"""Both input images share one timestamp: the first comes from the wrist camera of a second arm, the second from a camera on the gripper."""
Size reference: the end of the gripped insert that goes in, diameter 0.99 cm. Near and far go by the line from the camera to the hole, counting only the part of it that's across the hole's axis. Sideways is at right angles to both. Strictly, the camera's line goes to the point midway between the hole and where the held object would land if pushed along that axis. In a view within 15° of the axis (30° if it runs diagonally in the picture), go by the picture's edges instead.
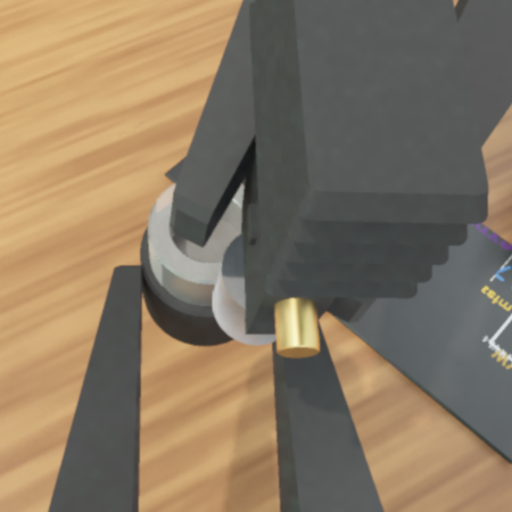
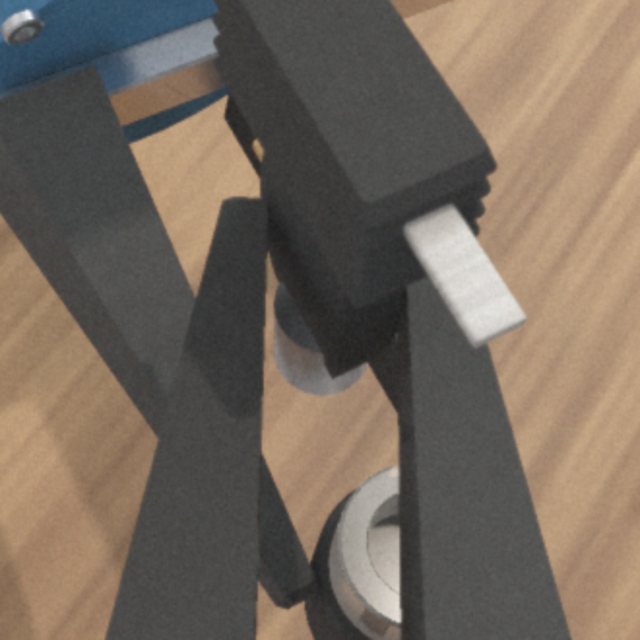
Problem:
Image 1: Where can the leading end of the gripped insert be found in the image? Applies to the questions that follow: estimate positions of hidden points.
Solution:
(254, 304)
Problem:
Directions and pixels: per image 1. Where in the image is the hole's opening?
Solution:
(208, 225)
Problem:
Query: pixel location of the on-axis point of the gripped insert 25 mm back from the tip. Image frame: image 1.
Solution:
(292, 215)
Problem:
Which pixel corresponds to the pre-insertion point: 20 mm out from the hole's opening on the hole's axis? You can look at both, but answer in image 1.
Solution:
(214, 154)
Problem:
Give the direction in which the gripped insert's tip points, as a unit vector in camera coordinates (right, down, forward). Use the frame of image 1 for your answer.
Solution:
[-0.05, 0.46, 0.89]
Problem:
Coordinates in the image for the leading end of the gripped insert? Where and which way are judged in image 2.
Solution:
(321, 351)
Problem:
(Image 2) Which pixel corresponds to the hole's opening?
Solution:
(420, 543)
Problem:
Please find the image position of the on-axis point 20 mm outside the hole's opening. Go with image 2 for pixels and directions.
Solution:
(453, 485)
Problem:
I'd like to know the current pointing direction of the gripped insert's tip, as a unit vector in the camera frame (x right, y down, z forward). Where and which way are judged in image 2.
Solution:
[-0.01, 0.57, 0.82]
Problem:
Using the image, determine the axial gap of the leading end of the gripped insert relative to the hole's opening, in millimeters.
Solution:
16.8
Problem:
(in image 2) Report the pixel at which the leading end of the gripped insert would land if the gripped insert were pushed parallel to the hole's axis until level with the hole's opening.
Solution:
(306, 409)
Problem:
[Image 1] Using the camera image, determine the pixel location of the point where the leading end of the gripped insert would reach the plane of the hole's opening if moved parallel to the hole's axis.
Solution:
(243, 349)
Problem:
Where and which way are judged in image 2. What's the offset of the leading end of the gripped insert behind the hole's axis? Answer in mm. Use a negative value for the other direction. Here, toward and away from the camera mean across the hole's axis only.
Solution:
8.6
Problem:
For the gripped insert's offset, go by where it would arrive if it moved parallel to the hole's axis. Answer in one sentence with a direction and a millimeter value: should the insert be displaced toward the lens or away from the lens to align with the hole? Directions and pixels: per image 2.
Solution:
It should be displaced 8.6 mm toward the lens.
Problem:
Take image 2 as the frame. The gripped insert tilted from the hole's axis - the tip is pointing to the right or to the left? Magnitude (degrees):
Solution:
4° right
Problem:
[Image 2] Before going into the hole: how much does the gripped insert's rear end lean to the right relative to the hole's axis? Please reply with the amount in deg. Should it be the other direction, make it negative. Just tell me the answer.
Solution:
-4
